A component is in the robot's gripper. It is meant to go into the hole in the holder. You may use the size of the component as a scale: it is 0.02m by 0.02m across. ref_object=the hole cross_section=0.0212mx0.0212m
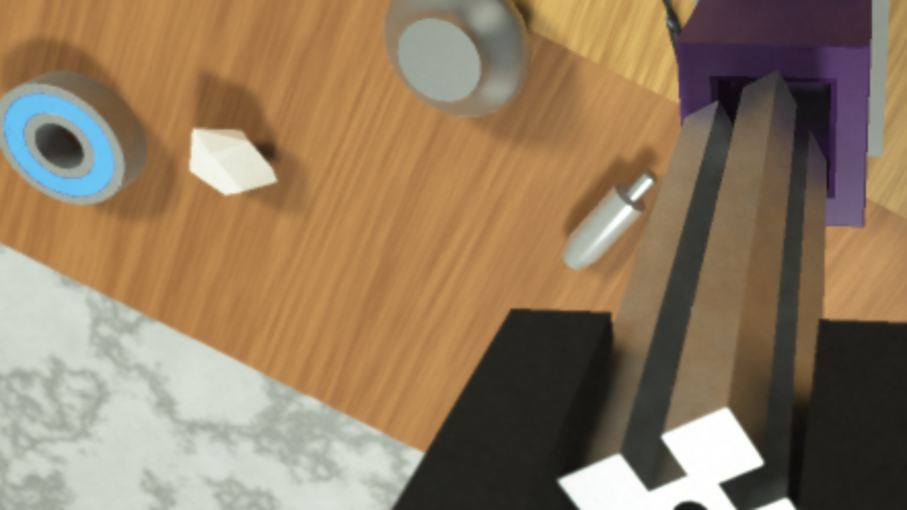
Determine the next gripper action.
Twist the component 27.6° clockwise, as seen from its back end. Move the component 3 mm right and 1 mm to the near side. Then push it straight in.
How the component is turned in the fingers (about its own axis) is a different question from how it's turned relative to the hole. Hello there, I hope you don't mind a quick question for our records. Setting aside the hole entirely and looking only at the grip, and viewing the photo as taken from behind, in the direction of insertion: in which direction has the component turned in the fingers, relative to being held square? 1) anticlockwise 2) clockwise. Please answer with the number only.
1
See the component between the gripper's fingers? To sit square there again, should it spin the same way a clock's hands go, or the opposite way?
It should spin the same way as a clock's hands, by 27.6°.
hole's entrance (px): (774,139)
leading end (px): (756,140)
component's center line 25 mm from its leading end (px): (747,190)
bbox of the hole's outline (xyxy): [716, 82, 830, 192]
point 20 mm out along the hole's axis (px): (765,178)
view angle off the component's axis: 20.2°
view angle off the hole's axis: 20.5°
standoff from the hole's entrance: 1 mm
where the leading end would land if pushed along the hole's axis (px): (757,138)
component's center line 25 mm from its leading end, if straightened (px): (743,191)
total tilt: 1.8°
